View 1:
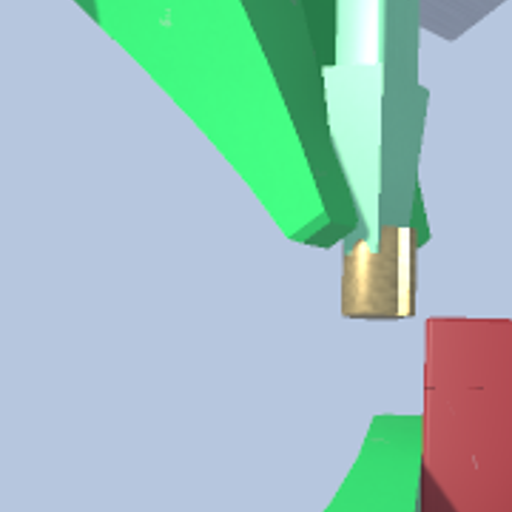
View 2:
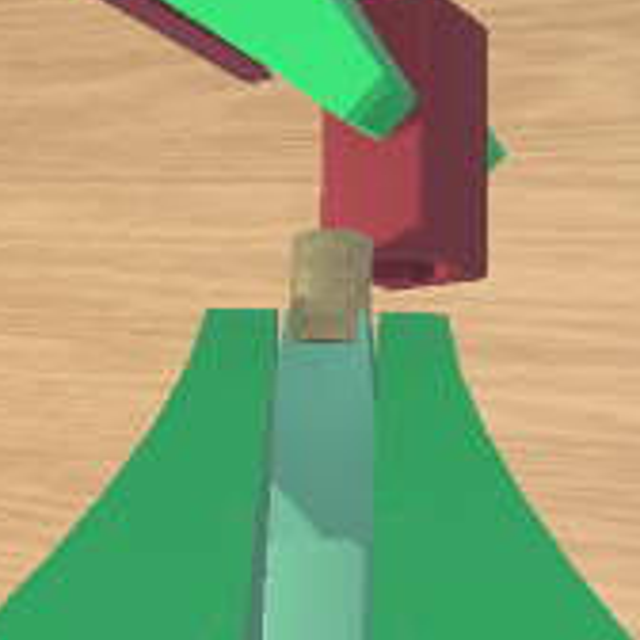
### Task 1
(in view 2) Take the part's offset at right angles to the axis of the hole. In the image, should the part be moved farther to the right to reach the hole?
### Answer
Yes

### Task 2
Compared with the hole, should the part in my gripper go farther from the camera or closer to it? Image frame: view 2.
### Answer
It should go farther from the camera.
